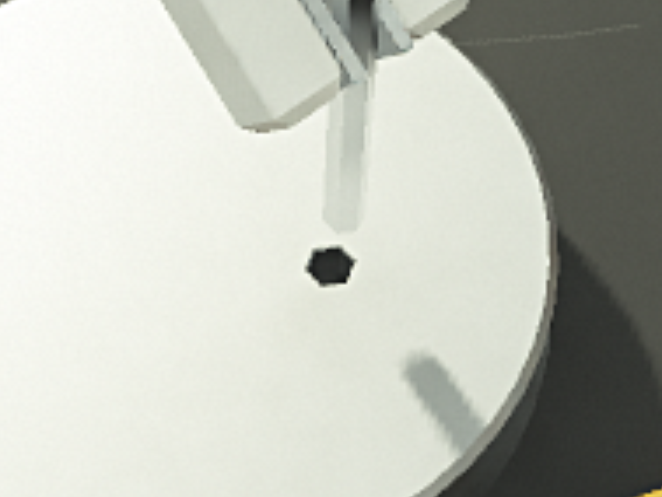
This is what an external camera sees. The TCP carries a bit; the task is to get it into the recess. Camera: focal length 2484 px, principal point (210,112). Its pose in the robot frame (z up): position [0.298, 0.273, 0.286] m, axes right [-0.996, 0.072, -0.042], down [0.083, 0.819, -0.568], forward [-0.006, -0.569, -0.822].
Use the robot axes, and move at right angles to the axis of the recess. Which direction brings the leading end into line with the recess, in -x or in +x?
+x
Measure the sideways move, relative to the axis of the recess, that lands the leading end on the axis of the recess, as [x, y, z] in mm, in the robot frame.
[1.8, 1.0, 0.0]
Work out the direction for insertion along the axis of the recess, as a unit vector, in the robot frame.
[0.00, 0.00, -1.00]
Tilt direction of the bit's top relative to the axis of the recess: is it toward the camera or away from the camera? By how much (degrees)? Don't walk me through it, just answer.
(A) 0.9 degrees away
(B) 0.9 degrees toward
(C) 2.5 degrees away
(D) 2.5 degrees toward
D
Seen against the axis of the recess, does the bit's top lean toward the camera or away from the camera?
toward
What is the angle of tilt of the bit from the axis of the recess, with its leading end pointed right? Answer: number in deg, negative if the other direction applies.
-1.6
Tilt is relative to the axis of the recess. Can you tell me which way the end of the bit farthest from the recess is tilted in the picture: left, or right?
Right
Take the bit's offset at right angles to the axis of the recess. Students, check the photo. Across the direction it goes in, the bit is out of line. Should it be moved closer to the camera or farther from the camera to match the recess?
Closer
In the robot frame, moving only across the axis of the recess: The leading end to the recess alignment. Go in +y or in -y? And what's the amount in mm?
+y, 1.0 mm
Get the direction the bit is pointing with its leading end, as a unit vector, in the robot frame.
[0.02, -0.05, -1.00]
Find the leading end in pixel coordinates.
(343,217)
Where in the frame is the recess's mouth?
(330,265)
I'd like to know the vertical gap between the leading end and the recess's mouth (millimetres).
9.5 mm
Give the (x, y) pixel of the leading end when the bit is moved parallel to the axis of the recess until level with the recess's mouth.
(343,257)
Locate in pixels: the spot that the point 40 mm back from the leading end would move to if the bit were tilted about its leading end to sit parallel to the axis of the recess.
(344,24)
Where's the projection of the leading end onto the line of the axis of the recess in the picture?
(330,225)
